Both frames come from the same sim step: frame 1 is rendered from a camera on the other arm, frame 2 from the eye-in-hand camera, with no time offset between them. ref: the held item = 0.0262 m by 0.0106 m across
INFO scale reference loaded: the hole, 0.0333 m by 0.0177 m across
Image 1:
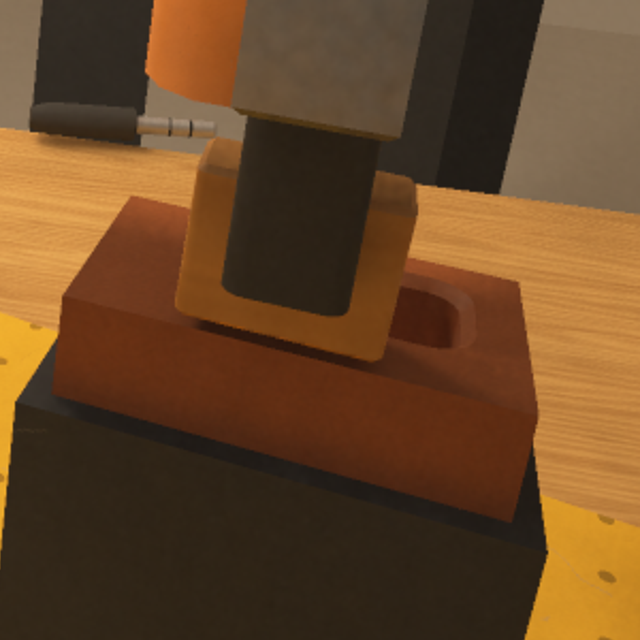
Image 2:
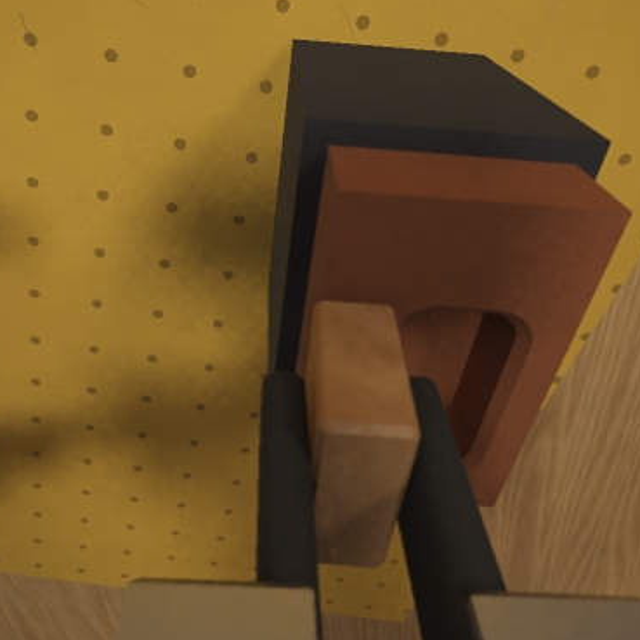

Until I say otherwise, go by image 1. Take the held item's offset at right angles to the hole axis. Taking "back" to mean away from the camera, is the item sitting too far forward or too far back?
too far forward
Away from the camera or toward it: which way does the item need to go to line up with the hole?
away
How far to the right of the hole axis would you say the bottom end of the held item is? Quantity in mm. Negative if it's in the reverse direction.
-7.1
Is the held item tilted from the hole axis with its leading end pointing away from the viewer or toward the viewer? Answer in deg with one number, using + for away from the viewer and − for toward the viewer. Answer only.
3
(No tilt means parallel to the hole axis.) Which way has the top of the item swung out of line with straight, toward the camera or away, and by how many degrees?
Toward the camera, 3°
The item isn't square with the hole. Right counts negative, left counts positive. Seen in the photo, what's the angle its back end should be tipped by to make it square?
2°
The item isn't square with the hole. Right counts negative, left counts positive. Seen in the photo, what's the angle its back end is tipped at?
-2°
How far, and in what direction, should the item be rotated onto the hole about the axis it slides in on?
2 degrees clockwise
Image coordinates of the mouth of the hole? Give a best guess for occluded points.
(339, 288)
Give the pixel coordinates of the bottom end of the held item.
(278, 319)
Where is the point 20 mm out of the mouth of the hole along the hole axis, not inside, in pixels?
(364, 157)
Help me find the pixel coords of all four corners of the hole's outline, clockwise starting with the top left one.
(233, 237), (461, 289), (464, 349), (212, 288)
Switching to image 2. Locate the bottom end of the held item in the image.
(343, 370)
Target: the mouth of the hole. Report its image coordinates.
(438, 402)
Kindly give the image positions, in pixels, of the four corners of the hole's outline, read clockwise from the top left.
(404, 313), (530, 322), (467, 474), (363, 468)
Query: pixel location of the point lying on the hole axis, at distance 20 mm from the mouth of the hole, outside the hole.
(480, 524)
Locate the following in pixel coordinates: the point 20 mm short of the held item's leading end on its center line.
(353, 496)
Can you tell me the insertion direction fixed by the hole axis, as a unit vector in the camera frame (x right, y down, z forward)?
[0.02, -0.51, 0.86]
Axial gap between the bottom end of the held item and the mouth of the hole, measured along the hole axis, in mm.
1.7 mm
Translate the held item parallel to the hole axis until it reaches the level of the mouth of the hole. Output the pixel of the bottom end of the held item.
(342, 362)
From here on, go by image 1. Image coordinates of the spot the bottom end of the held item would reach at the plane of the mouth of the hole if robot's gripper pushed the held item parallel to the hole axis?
(276, 330)
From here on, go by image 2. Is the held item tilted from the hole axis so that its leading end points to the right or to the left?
right
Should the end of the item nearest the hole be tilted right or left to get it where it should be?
left
